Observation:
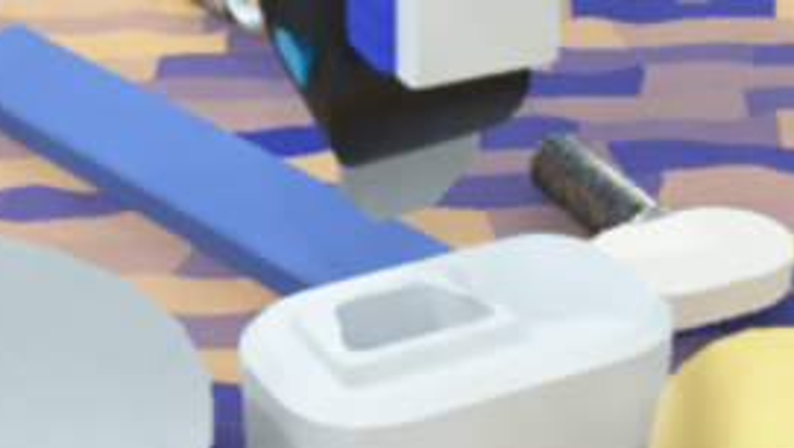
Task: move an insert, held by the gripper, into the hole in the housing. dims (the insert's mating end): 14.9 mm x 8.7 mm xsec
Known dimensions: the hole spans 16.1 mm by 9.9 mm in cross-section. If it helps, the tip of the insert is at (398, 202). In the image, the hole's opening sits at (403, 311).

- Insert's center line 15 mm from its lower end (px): (394, 80)
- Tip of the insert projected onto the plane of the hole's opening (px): (398, 228)

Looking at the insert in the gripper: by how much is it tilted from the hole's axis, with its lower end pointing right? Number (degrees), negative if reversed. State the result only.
+1

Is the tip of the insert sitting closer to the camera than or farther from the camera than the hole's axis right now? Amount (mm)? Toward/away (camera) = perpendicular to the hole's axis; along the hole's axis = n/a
Farther, 17.6 mm

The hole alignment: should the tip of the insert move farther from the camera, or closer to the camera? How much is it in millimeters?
Closer, 17.6 mm

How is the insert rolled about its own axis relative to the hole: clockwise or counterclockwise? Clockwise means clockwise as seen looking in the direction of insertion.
Clockwise

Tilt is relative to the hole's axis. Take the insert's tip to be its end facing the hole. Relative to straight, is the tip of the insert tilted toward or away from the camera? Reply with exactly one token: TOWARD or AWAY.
AWAY

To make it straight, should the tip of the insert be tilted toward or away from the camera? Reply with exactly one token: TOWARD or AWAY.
TOWARD
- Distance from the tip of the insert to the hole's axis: 17.7 mm
